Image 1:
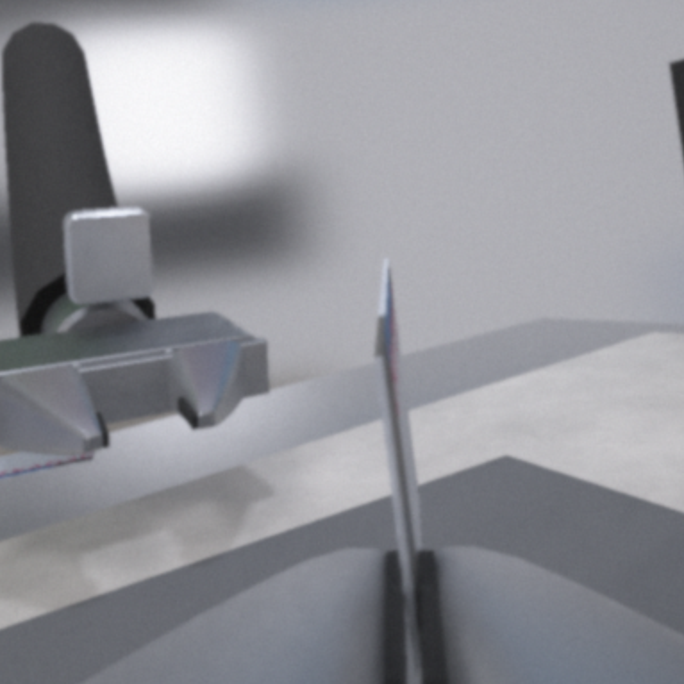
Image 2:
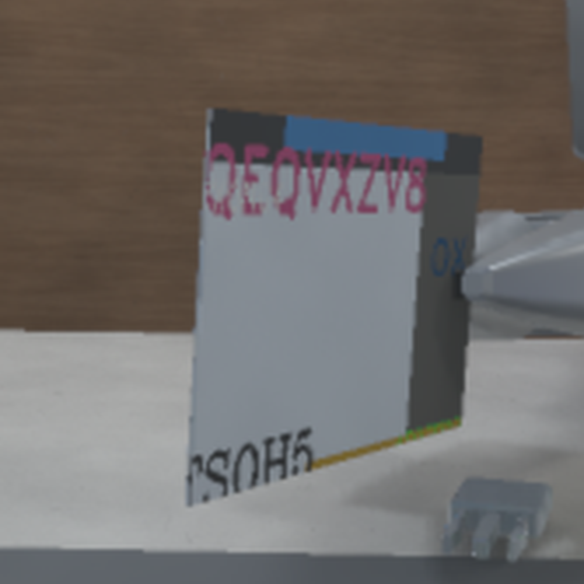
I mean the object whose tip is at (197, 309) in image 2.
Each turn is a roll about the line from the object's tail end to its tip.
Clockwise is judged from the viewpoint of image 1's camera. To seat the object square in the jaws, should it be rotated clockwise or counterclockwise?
clockwise

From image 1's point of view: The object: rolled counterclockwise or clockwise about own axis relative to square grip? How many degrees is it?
counterclockwise, 8°

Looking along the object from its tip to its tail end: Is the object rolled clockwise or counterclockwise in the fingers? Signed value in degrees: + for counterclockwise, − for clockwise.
-8
